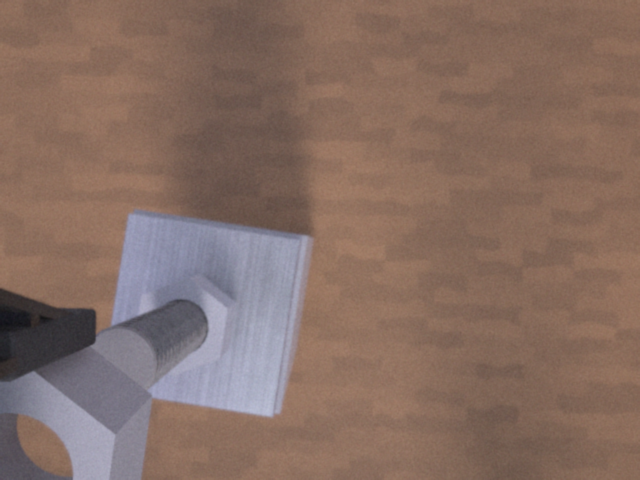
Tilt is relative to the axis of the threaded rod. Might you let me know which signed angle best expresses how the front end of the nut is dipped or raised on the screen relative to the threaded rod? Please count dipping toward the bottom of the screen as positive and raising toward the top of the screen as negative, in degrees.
-3°
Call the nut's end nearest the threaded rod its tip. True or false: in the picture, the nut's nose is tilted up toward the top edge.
True
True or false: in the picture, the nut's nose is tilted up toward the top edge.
True
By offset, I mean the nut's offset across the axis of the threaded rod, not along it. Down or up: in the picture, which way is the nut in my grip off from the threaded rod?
down
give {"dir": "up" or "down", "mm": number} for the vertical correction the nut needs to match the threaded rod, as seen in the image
{"dir": "up", "mm": 6}
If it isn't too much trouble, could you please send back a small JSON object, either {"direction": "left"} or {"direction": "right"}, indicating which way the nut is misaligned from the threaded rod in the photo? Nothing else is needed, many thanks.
{"direction": "right"}
